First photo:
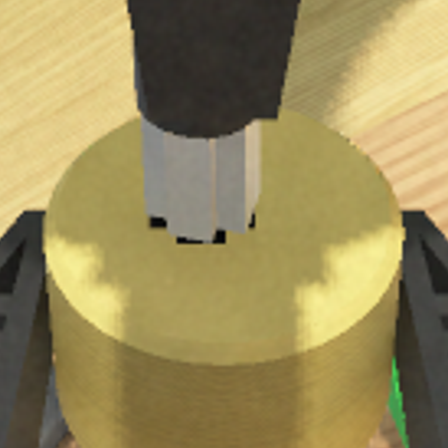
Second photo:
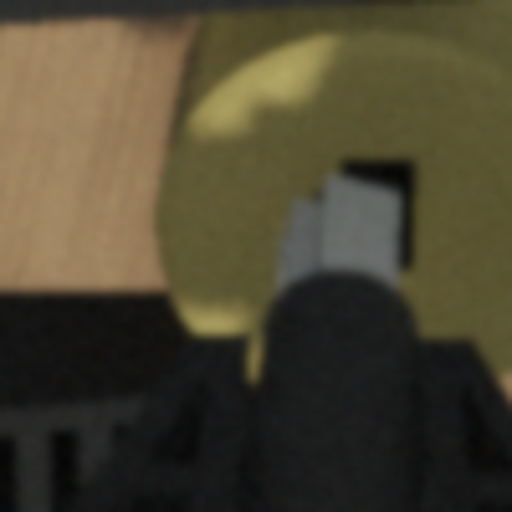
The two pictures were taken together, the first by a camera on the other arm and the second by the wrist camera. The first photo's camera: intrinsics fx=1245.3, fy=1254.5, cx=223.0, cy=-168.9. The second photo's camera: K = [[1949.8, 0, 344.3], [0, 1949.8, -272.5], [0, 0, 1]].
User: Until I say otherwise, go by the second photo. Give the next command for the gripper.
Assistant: Twist the held Ethernet plug 15° counterclockwise, as seen from its back end. Shift the held Ethernet plug 2.8 mm right. Then guide it straight in.
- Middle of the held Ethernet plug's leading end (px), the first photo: (203, 204)
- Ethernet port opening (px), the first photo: (202, 206)
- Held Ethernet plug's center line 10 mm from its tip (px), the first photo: (201, 135)
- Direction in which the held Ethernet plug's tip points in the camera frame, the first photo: [0.01, 0.89, 0.46]
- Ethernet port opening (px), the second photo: (376, 215)
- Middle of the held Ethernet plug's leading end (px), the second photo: (345, 234)
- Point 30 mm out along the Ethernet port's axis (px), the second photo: (376, 431)
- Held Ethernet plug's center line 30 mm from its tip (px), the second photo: (332, 455)
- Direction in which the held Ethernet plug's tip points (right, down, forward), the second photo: [0.03, -0.32, 0.95]
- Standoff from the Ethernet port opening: 2.9 mm
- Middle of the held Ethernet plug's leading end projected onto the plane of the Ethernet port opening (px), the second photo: (346, 216)
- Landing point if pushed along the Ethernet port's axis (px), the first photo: (203, 224)
